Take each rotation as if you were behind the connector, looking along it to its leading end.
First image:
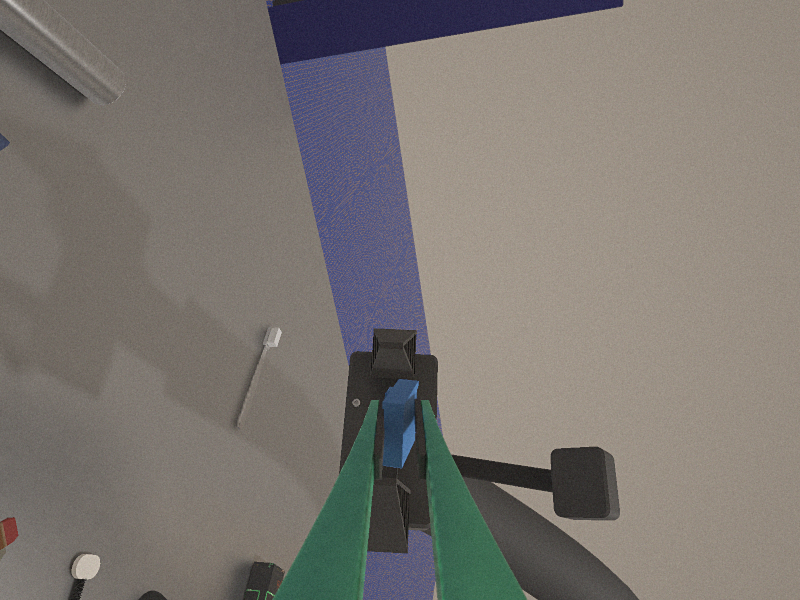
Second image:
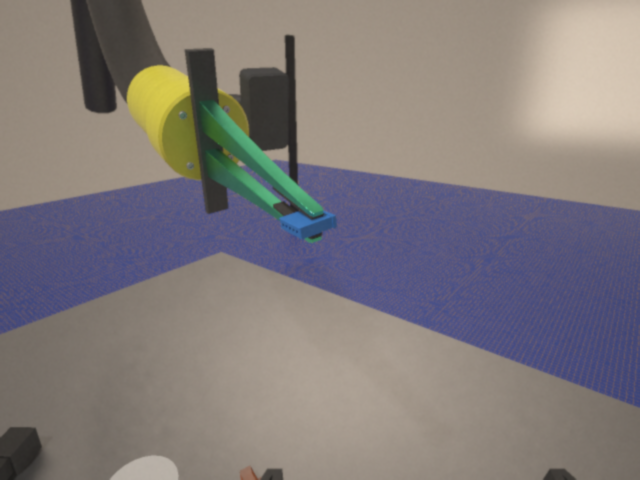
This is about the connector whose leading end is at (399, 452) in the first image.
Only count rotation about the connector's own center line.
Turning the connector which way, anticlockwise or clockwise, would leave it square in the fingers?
anticlockwise
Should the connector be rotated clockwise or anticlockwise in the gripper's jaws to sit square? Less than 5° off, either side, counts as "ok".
anticlockwise
